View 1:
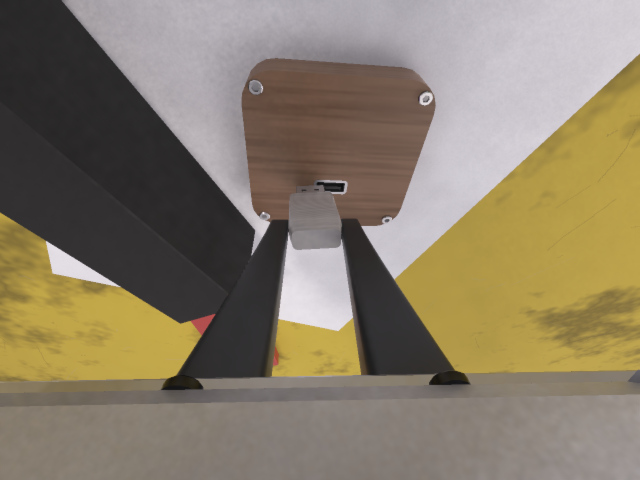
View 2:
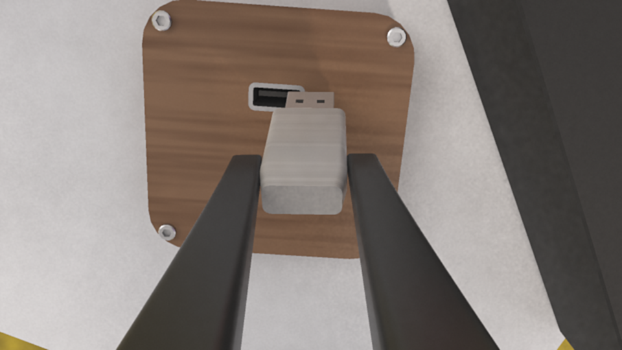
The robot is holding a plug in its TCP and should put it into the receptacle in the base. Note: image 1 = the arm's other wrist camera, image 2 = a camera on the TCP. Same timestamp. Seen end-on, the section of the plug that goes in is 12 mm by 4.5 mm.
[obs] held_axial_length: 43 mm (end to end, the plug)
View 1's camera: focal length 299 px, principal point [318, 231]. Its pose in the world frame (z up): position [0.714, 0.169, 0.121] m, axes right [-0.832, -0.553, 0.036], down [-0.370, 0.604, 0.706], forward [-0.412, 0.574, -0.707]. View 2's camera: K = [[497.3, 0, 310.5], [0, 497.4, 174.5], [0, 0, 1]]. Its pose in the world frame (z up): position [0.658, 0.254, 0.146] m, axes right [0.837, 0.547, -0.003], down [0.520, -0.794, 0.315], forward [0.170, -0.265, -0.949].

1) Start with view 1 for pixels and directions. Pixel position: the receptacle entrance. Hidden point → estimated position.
[330, 187]
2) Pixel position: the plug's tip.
[309, 190]
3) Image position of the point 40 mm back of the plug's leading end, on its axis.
[316, 234]
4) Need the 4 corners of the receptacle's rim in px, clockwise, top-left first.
[316, 181], [345, 183], [343, 192], [316, 191]
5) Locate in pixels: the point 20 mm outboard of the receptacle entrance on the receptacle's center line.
[333, 217]
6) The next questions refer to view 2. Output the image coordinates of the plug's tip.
[311, 99]
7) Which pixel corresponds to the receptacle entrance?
[276, 98]
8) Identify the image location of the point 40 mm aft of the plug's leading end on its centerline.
[302, 190]
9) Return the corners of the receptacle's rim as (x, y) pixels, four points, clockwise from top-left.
[253, 86], [300, 90], [299, 108], [252, 105]
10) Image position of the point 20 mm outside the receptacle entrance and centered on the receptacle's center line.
[270, 112]
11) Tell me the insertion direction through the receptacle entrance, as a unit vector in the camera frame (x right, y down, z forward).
[0.00, -0.31, 0.95]
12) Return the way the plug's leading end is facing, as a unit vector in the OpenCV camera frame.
[0.04, -0.57, 0.82]
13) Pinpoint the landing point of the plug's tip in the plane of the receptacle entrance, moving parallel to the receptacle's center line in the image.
[311, 97]
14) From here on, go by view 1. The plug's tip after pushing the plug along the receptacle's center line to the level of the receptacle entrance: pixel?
[309, 187]
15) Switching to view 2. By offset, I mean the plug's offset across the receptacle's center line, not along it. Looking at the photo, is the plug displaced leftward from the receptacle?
No
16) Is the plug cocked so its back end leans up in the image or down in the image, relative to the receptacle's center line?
down
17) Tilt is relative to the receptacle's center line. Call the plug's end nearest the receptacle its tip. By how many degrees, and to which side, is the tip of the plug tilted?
2.2° to the right
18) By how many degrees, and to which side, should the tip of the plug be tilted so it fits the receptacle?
2.2° to the left
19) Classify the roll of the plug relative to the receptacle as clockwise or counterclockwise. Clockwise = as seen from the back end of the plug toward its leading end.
counterclockwise
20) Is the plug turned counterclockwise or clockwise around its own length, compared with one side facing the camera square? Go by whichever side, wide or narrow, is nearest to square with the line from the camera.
counterclockwise
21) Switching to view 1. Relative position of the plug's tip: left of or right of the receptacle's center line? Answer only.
left
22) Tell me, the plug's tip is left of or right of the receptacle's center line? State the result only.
left
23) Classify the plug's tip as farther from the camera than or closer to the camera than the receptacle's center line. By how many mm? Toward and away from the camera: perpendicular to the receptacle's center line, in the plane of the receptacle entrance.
closer, 0.6 mm
